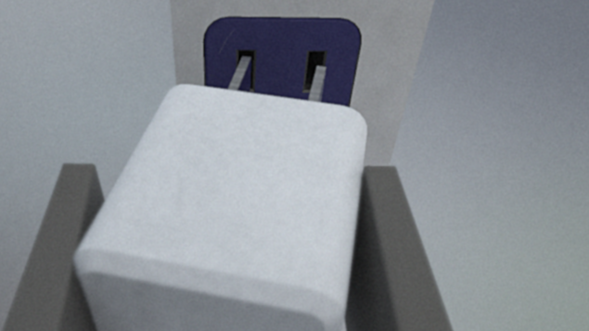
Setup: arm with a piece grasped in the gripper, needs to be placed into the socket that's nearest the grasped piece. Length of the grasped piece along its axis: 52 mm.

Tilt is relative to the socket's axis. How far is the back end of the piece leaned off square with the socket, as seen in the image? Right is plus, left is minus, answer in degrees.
-14°
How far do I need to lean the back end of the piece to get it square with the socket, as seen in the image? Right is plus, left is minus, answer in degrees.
14°
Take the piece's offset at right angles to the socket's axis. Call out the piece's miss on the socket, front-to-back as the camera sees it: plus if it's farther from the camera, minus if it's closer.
-2.7 mm
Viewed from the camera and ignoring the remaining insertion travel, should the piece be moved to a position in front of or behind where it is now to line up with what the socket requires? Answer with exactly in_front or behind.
behind
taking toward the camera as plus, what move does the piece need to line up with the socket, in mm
-2.7 mm
